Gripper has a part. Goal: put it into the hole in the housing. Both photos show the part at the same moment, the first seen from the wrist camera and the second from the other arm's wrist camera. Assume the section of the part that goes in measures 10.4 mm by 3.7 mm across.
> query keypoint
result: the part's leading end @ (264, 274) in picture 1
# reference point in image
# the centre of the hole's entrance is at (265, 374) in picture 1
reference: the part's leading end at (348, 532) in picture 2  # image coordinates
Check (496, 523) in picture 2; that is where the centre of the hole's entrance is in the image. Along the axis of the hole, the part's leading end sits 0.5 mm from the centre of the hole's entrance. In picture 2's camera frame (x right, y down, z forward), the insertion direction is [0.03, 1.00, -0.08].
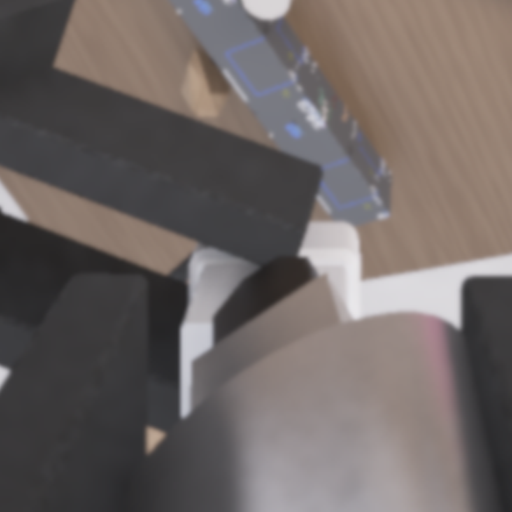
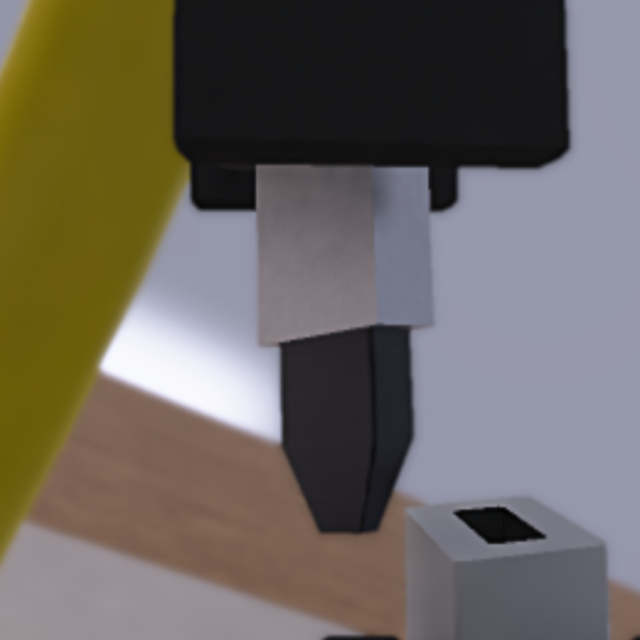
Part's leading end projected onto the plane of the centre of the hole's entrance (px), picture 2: (348, 539)
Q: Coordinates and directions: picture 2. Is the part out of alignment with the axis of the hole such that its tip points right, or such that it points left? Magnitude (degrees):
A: 1° right
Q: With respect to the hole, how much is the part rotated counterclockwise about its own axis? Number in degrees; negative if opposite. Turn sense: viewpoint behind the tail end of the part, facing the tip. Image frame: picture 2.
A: +31
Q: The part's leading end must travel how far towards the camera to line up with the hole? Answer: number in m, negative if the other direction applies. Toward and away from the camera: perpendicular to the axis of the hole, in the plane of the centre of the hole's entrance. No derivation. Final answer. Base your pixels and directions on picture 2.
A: -0.0021
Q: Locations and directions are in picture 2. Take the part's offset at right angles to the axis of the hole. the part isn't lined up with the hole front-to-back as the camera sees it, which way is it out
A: forward, toward the camera
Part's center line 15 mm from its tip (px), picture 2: (342, 307)
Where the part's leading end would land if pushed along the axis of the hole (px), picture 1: (265, 272)
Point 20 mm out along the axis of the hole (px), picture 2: (490, 237)
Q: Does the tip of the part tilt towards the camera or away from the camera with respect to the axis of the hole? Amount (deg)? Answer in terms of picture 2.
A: 8° towards
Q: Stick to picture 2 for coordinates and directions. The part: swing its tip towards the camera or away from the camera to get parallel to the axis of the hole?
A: Away
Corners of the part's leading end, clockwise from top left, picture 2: (317, 533), (337, 530), (379, 531), (360, 535)
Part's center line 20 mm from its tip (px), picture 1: (280, 385)
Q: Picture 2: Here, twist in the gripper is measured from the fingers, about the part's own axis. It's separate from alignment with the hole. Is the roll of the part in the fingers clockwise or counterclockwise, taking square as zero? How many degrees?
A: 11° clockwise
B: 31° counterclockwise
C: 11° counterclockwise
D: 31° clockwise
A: B
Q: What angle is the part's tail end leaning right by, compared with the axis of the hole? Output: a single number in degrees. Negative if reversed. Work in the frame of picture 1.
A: +8
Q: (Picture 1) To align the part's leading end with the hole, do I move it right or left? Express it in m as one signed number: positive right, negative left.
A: +0.0016
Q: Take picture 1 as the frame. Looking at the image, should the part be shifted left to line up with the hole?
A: No
